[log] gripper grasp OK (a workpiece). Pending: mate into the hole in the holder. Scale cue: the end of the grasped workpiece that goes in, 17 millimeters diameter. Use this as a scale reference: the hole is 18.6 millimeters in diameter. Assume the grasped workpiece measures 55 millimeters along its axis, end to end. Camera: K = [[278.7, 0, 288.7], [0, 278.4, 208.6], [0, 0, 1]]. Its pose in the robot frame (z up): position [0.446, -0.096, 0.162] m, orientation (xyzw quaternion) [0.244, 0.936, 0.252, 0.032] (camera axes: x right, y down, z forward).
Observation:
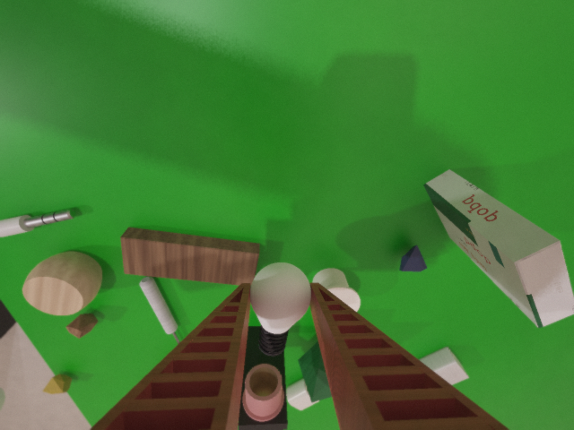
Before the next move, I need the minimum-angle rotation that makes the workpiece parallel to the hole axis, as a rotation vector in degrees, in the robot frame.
[-8, 5, 6]

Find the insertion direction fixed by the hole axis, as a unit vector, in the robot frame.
[0.52, 0.86, 0.00]

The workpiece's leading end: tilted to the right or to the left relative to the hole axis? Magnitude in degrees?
6° left

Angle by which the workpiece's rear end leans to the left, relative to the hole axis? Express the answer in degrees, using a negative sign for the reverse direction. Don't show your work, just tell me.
-6

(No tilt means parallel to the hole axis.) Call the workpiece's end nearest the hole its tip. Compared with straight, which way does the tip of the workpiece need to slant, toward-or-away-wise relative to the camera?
Away from the camera

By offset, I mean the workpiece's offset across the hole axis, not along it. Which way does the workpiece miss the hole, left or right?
right

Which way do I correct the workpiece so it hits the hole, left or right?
left

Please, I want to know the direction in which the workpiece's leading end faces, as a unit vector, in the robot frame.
[0.60, 0.78, 0.16]

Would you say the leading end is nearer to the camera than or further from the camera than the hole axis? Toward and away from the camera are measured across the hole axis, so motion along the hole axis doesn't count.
Further

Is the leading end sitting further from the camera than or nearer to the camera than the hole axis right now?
Further
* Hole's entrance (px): (263, 381)
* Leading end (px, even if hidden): (271, 345)
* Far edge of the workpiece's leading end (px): (271, 335)
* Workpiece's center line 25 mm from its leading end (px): (277, 311)
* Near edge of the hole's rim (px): (263, 396)
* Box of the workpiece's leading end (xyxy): [259, 335, 284, 355]
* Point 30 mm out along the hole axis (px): (264, 352)
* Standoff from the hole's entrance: 32.8 mm
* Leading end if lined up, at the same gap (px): (264, 349)
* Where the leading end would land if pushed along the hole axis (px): (270, 376)
